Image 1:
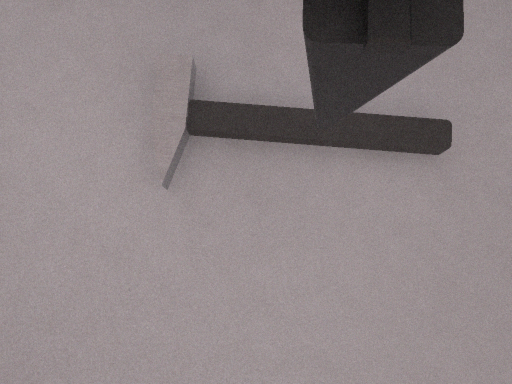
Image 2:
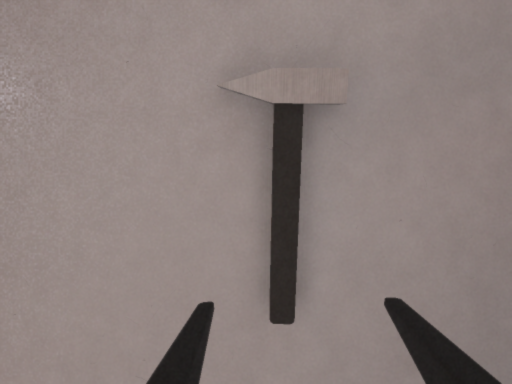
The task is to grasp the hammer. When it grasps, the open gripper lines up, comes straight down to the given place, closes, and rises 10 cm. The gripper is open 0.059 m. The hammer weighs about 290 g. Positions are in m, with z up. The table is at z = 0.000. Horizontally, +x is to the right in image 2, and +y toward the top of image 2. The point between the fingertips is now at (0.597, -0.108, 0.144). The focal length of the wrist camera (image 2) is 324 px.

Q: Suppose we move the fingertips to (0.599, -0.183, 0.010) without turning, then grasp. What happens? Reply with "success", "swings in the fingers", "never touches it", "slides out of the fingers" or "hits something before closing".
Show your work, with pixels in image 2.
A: Open fingertips: (242, 294) and (316, 292)
Their height above the table: 0.010 m
Way in: clear.
The fingers overlap it by 0.006 m from their tips.
Width at the pads: 0.019 m
Once gripped, the pads press on it head-on.
Weight: about 290 g
Center of mass: (292, 104), 0.146 m horizontally from the middle of where it's gripped
That's more twist than the pads can resist.
Answer: swings in the fingers
